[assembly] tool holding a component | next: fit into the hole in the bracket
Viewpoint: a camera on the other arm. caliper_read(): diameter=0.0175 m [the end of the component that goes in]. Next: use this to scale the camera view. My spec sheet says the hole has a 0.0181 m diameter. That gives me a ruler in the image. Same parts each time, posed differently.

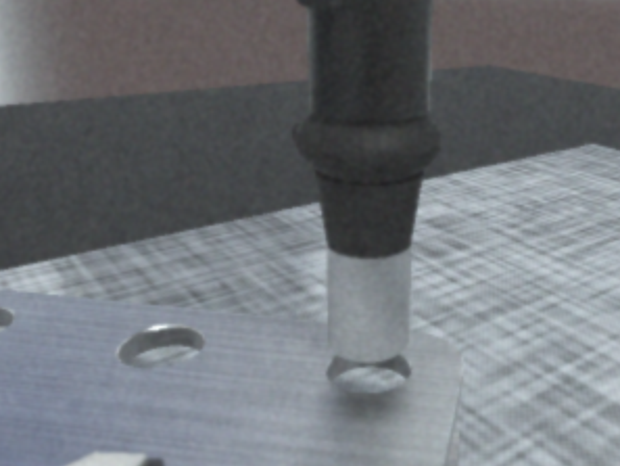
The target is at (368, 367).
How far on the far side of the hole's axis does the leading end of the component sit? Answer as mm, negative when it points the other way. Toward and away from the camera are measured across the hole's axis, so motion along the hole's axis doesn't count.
0.0

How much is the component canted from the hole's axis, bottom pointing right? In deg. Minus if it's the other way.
0

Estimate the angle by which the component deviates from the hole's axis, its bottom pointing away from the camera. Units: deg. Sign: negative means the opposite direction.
0
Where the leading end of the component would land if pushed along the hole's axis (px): (368, 367)

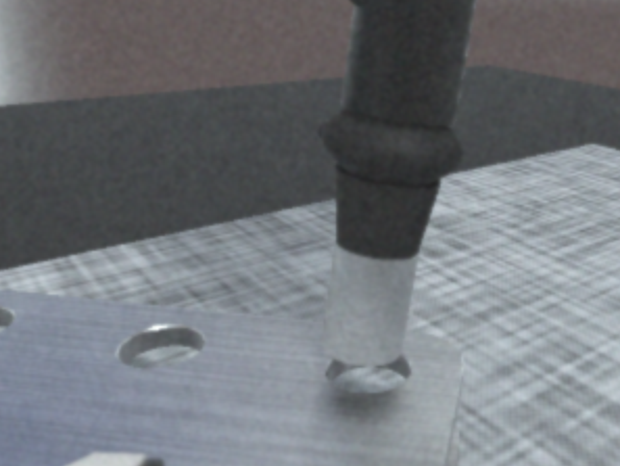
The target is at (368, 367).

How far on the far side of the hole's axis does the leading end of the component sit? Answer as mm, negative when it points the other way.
-0.8

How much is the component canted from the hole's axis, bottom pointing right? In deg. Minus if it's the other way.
-8

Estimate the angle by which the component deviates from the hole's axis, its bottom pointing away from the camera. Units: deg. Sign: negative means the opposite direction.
-4
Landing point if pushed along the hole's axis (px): (361, 370)

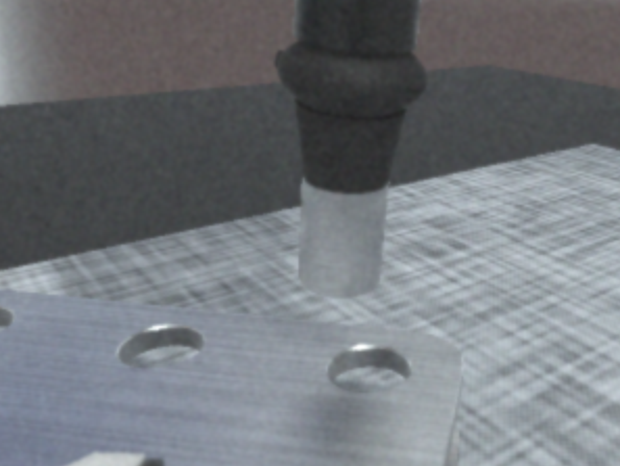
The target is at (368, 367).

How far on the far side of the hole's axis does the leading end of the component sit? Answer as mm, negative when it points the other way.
5.1

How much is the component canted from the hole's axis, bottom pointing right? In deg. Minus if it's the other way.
-4

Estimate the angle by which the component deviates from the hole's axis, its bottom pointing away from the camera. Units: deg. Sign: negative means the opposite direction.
4
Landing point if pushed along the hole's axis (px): (340, 356)

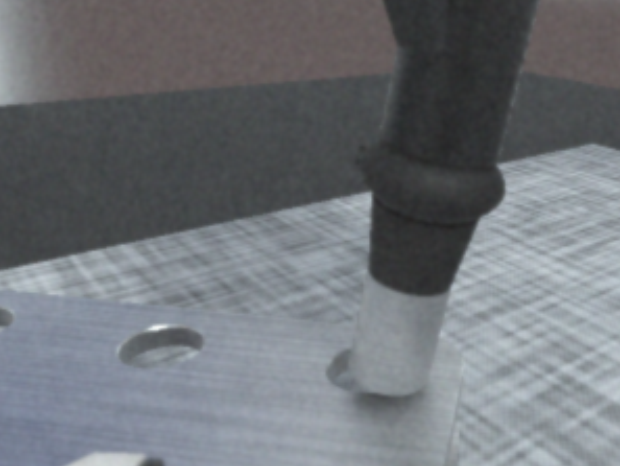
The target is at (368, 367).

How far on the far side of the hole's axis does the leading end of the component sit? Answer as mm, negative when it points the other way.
-4.1

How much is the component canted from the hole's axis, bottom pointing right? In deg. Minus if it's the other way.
-10

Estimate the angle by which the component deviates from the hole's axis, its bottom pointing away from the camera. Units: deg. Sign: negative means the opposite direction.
2
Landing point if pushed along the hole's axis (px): (388, 378)

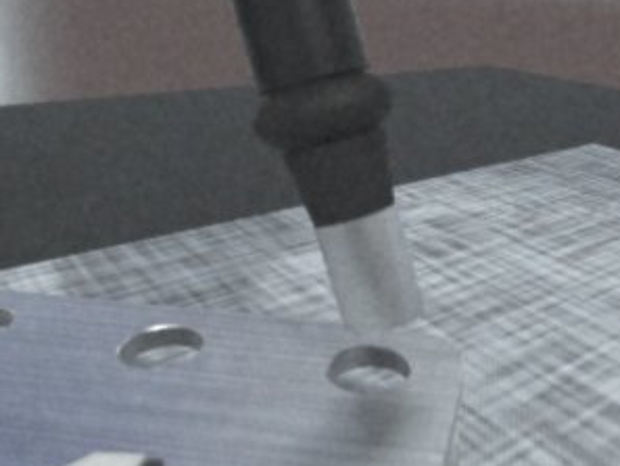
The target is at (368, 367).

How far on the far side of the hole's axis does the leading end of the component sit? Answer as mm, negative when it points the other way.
-2.3

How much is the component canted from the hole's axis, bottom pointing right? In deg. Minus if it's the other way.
16

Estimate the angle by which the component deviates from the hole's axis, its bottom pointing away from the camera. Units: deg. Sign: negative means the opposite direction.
-11
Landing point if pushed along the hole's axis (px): (384, 373)

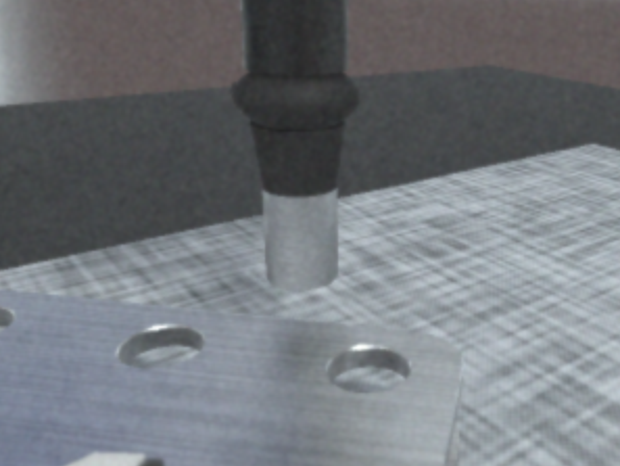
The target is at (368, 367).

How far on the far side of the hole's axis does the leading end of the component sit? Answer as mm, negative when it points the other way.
26.6

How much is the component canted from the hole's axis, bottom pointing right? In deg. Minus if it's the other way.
0

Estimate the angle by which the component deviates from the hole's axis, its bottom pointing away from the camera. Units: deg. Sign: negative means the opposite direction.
-1
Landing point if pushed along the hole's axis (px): (303, 312)

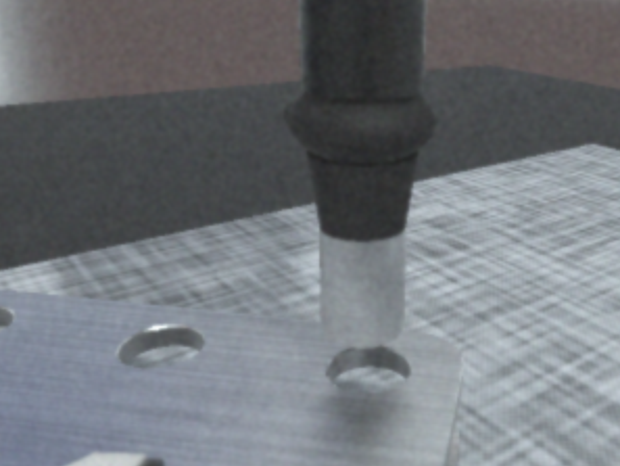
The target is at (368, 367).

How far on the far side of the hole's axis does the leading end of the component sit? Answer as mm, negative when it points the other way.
-1.4

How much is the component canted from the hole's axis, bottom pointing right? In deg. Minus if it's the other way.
0

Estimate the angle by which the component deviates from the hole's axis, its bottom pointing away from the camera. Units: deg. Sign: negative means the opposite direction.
0
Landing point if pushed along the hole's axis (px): (363, 371)
